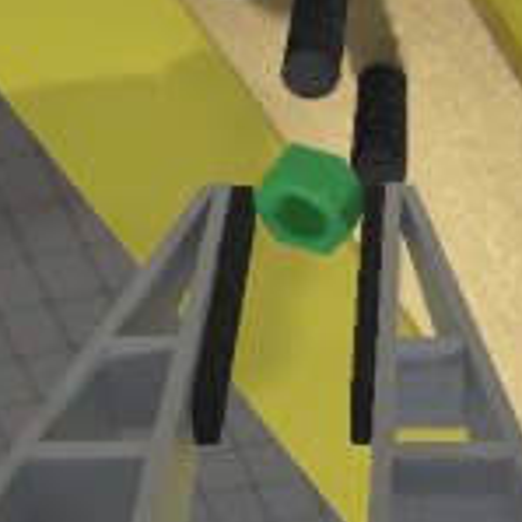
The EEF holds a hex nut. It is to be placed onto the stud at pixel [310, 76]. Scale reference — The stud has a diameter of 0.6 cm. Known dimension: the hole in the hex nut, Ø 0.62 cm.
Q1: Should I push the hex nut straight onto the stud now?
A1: No. Tilt the hex nut's tail end 19° right and 14° closer to the camera, pivoting on its leading end. Move the hex nut 2.3 mm left and 11.0 mm closer to the camera. Then push it straight on.

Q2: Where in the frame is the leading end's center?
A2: (321, 180)

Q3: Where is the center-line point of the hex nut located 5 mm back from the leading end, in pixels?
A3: (300, 216)

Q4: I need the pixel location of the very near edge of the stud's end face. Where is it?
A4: (313, 51)

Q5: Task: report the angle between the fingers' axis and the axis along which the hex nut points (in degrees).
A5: 23

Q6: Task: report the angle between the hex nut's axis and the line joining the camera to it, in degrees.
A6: 53

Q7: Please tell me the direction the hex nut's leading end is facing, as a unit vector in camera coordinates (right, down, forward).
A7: [0.35, -0.58, 0.73]

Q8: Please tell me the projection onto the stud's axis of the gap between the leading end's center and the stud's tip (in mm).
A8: 2.0

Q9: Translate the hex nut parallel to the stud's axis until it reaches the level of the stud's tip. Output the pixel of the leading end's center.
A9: (322, 169)

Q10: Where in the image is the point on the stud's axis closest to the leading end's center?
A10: (309, 87)

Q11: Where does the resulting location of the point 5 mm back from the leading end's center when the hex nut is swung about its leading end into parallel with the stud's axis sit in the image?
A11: (317, 211)
